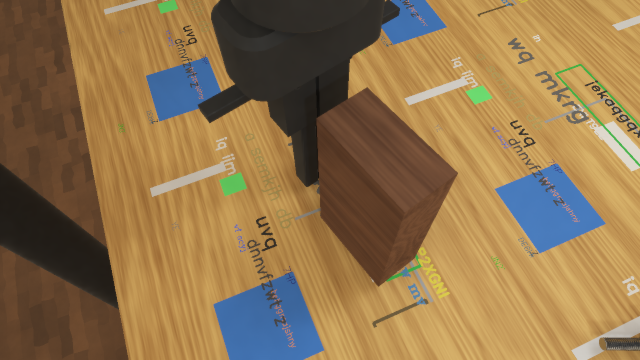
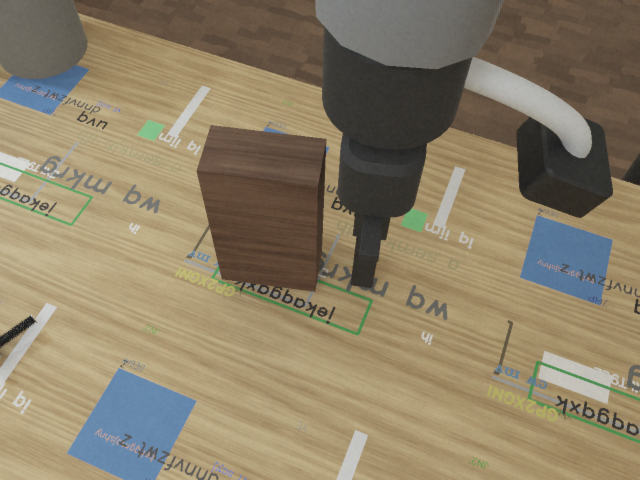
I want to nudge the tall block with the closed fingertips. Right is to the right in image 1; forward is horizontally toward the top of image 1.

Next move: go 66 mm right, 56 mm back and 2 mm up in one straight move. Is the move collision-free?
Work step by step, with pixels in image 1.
Path of the gripper's tip: [313, 172] to [404, 237]
Height above the table: 7 mm to 8 mm
After 22 mm, a finger hits the tall block at [362, 126].
Answer: No.
